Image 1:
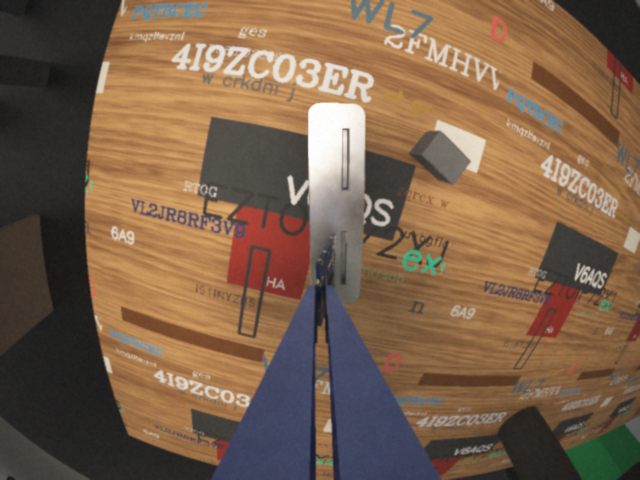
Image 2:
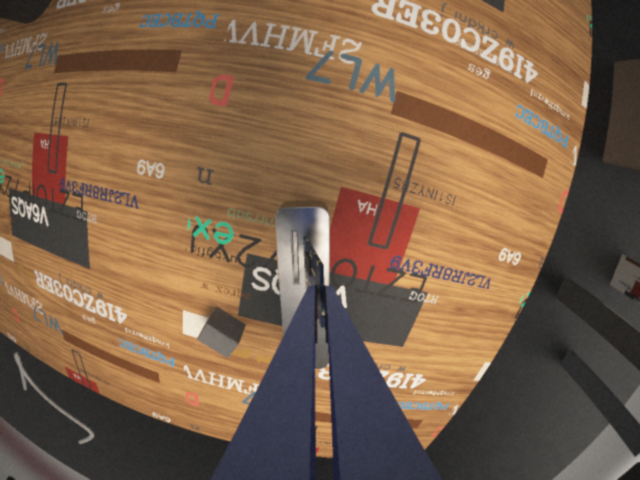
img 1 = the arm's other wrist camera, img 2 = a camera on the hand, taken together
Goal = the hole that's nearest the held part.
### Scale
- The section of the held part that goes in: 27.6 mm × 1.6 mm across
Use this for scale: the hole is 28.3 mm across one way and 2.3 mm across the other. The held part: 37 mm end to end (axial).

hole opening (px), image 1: x=344, y=259
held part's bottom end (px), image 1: x=334, y=259
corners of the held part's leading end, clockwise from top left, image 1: x=332, y=233, x=335, y=233, x=335, y=284, x=332, y=284
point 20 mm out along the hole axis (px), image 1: x=348, y=276
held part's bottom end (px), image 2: x=305, y=262
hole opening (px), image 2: x=295, y=258
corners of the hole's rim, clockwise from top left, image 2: x=291, y=231, x=296, y=231, x=298, y=283, x=294, y=283
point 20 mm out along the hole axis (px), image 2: x=291, y=275
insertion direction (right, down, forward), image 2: [-0.01, -0.32, 0.95]
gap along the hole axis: 3.1 mm
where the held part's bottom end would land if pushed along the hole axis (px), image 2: x=305, y=260
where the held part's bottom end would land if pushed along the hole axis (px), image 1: x=333, y=257

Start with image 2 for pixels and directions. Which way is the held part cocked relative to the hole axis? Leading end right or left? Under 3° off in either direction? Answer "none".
left

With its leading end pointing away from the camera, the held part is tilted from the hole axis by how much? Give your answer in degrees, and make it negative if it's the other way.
+2.6

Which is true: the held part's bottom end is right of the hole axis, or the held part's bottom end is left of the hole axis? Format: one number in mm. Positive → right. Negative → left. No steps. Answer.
+5.4

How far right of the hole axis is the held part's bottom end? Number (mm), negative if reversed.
+5.4
